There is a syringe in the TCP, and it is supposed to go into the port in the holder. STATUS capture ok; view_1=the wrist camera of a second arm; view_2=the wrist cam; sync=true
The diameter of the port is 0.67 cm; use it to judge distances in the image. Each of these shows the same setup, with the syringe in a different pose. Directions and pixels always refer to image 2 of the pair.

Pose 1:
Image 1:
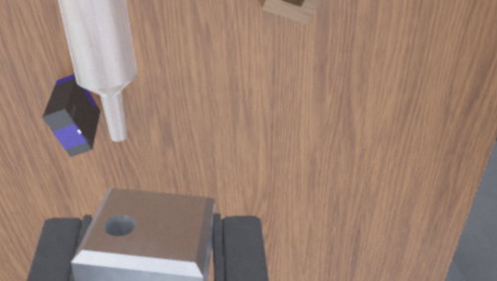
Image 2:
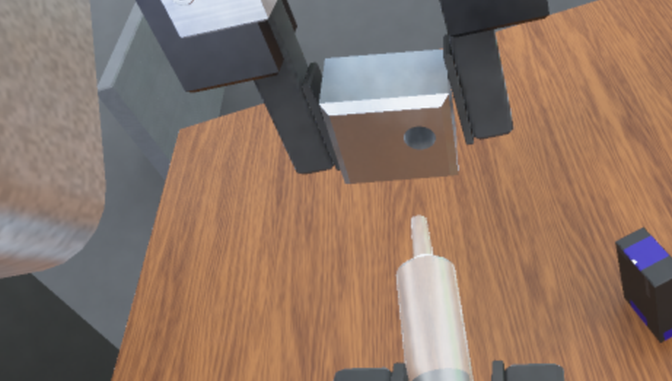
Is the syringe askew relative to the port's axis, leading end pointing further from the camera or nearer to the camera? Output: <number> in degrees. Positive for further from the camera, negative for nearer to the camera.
1
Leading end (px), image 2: (418, 220)
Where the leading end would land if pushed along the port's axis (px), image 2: (418, 147)

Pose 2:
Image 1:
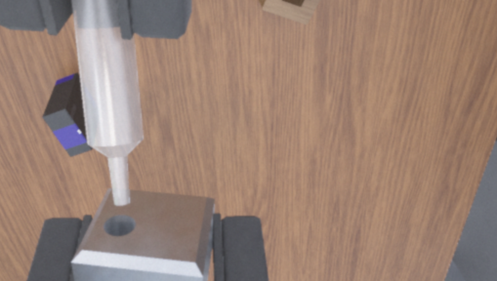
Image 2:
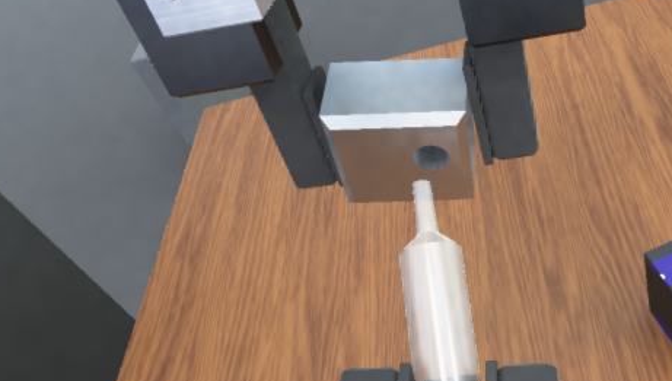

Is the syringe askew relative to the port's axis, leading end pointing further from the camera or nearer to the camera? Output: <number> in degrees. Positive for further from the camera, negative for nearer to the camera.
-19
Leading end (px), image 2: (421, 183)
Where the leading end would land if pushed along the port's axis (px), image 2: (423, 153)

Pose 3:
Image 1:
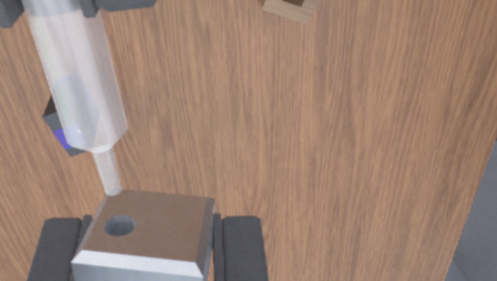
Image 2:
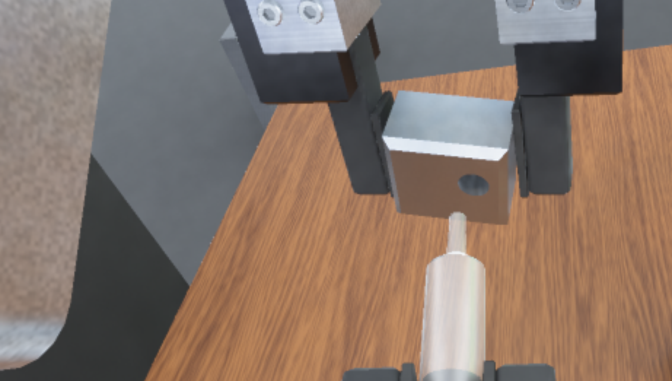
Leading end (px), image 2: (457, 217)
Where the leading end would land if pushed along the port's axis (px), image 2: (468, 171)
